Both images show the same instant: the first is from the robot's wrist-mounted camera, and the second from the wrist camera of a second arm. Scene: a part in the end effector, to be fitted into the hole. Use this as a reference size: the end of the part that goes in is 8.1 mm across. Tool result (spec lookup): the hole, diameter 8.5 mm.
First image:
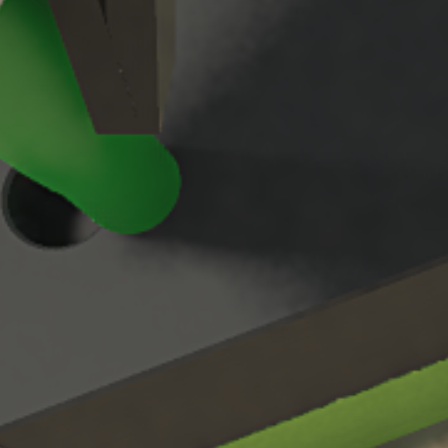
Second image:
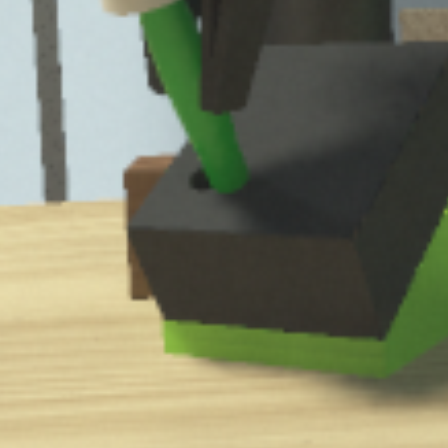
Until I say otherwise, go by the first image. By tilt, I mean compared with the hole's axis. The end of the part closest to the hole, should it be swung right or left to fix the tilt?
It should be swung left.
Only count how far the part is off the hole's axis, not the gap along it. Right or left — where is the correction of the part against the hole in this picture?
Left
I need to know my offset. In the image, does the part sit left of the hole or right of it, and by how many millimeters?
Right of it, 6.3 mm
